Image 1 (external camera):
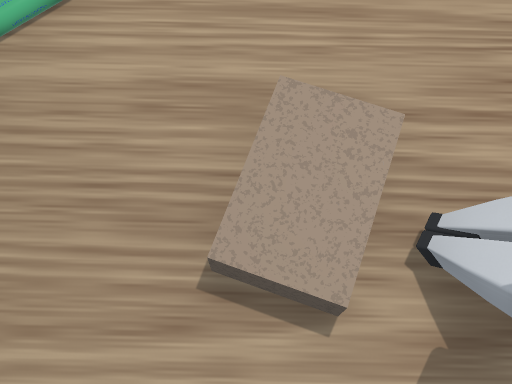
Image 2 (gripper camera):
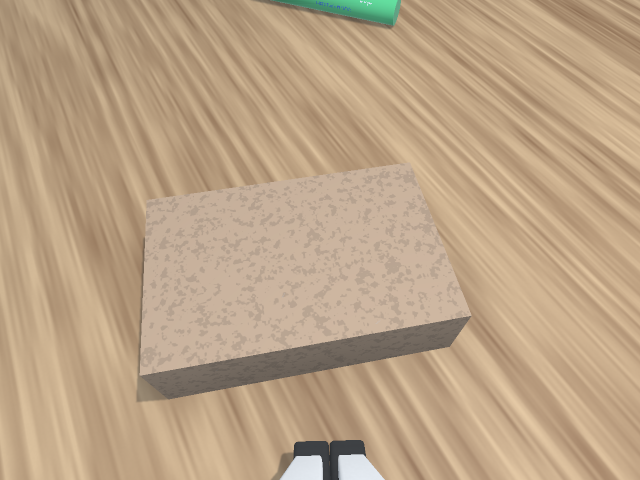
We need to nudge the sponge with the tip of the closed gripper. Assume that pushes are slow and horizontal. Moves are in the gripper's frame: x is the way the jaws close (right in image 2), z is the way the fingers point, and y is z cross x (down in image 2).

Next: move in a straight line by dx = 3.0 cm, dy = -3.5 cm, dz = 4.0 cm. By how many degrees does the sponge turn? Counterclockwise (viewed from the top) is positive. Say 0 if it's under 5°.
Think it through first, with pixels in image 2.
The push goes from (329, 467) to (409, 295).
In image 2, it goes mostly up.
The center of mass is at (297, 272). Projected to the push's height, it's at (297, 279).
The push's line passes right of the center of mass.
Pushing up, right of the center of mass, turns it counterclockwise.
Answer: 24
